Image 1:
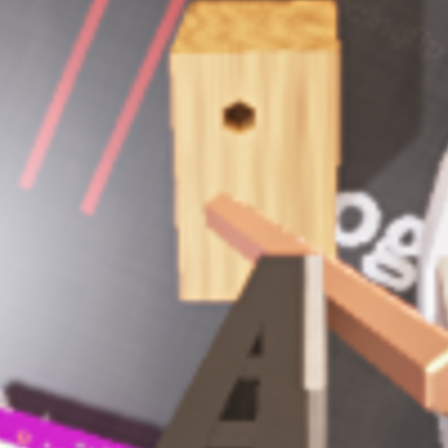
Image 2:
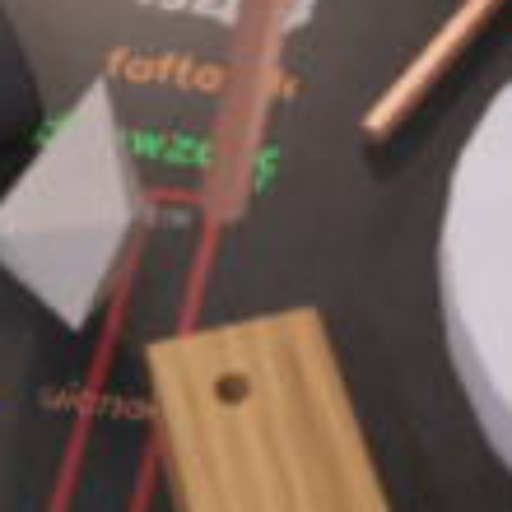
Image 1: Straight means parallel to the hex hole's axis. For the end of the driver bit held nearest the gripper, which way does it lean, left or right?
right

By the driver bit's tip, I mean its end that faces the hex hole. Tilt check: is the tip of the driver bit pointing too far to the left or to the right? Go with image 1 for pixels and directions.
left

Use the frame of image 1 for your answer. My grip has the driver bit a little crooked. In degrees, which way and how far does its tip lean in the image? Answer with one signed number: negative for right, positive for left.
13°

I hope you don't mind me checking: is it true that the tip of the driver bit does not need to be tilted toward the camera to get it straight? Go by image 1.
No

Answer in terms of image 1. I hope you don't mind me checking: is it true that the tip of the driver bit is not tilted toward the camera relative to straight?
Yes

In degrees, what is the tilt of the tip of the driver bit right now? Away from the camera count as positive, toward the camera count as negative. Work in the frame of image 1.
+16°
